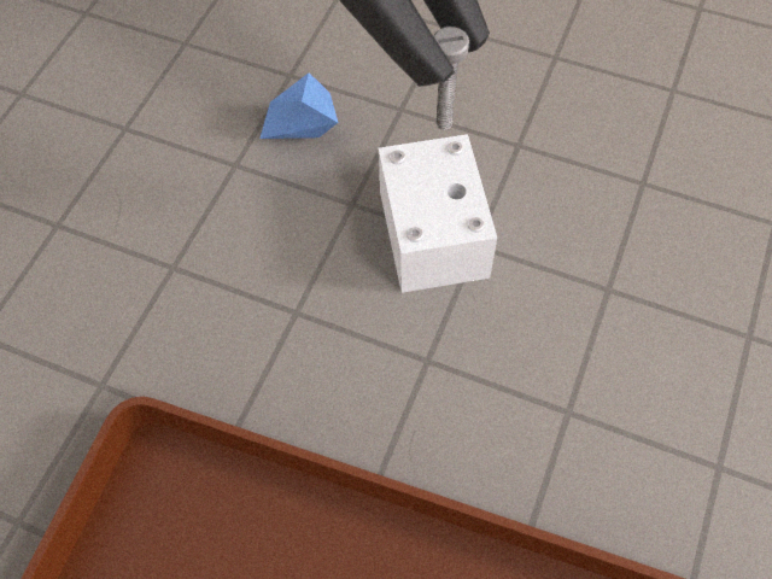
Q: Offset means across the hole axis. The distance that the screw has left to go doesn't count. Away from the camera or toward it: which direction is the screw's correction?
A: Toward the camera.

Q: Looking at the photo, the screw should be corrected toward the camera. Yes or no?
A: Yes

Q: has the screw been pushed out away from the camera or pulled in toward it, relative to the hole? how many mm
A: pushed out away from the camera, 3.9 mm

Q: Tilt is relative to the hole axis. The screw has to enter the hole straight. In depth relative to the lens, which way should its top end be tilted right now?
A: Away from the lens

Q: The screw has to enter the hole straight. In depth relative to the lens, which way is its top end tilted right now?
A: Toward the lens

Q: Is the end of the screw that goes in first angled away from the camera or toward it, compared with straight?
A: away

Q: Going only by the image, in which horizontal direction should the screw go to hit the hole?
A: Rightward
